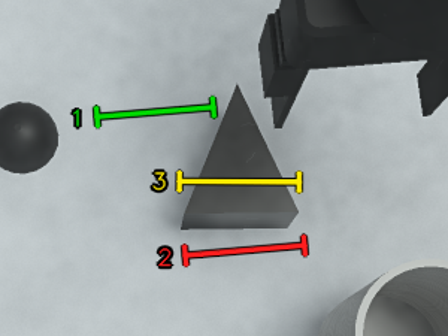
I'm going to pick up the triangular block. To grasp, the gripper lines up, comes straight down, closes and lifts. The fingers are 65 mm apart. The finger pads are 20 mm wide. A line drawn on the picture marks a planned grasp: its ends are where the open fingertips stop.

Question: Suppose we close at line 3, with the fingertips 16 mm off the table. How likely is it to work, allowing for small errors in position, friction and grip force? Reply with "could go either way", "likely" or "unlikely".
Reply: likely
